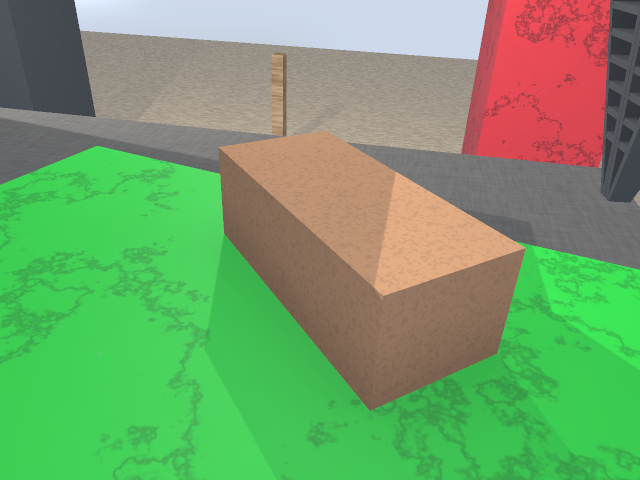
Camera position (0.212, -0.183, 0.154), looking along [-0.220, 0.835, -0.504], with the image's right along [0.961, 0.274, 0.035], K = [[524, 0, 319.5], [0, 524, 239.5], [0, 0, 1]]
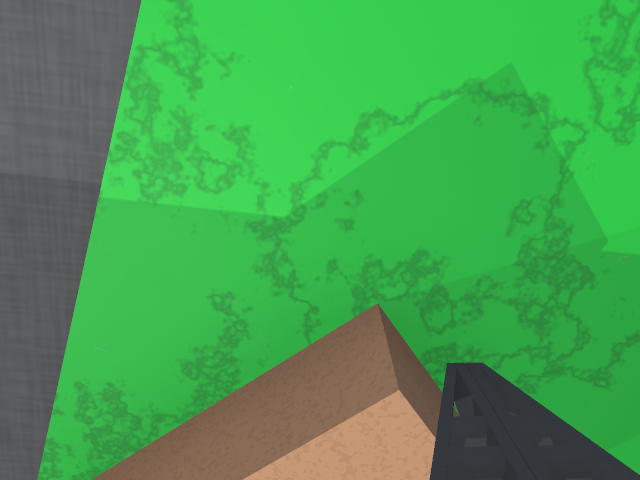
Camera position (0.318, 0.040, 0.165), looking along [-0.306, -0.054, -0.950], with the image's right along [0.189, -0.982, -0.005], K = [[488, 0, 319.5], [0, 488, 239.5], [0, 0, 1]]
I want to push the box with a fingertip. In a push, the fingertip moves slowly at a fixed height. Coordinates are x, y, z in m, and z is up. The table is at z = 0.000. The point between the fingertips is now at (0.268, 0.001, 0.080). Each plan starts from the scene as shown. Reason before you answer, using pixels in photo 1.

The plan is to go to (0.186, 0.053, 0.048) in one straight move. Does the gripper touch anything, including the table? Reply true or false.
Path of the gripper's tip: (615, 197) to (392, 189)
Height above the table: 0.080 m to 0.048 m
After 0.084 m, a finger hits the box at (413, 188).
Answer: true

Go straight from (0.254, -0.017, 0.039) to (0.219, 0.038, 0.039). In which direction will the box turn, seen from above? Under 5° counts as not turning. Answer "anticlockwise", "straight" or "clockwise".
Center of mass: (342, 239)
Path: (546, 317) to (456, 230)
Looking along the push, its line passes 0.046 m right of the center of mass.
Pushing on the right turns it counterclockwise.
Answer: anticlockwise

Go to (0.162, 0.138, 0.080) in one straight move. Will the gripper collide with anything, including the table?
Path of the gripper's tip: (615, 197) to (381, 78)
Height above the table: 0.080 m to 0.080 m
Nothing is in the way.
Answer: No

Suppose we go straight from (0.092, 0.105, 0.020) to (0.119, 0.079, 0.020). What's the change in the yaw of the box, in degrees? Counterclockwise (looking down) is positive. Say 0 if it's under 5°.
Center of mass: (342, 239)
Path: (255, 175) to (281, 199)
Looking along the push, its line passes 0.001 m right of the center of mass.
That leaves almost no lever to turn it.
Answer: 0

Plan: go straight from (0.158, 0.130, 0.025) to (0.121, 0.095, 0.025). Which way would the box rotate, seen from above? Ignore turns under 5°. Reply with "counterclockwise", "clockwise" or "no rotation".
Center of mass: (342, 239)
Path: (365, 168) to (293, 180)
Looking along the push, its line passes 0.076 m right of the center of mass.
Pushing on the right turns it counterclockwise.
Answer: counterclockwise

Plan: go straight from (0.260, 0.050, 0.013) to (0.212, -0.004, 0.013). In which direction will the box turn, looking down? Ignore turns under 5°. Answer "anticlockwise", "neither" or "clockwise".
Center of mass: (342, 239)
Path: (535, 279) to (424, 327)
Looking along the push, its line passes 0.059 m left of the center of mass.
Pushing on the left turns it clockwise.
Answer: clockwise
